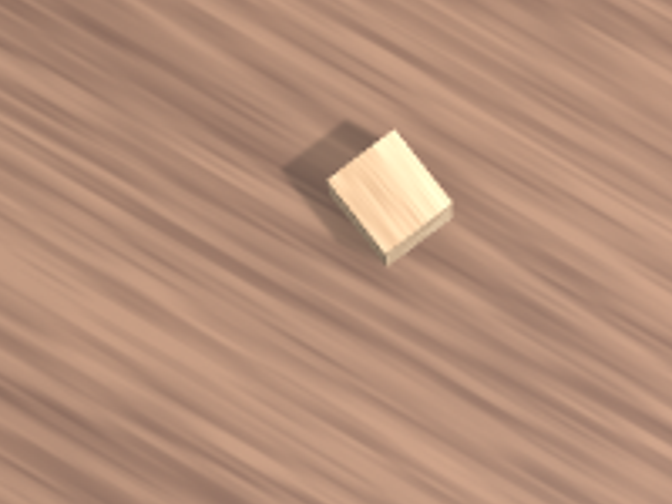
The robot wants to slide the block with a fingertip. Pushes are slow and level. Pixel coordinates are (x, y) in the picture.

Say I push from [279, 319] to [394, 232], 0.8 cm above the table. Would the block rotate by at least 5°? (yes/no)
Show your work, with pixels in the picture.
In the picture, it goes mostly right.
The center of mass is at [390, 198].
The push's line passes below the center of mass.
Pushing right, below the center of mass, turns it counterclockwise.
Answer: yes
